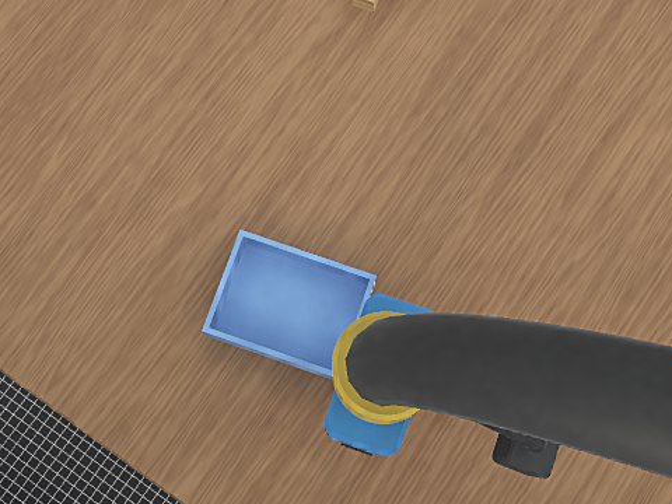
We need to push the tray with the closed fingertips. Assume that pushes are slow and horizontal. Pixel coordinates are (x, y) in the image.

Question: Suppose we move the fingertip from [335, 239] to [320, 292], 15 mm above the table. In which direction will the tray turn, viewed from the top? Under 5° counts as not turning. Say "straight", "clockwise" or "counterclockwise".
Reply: clockwise
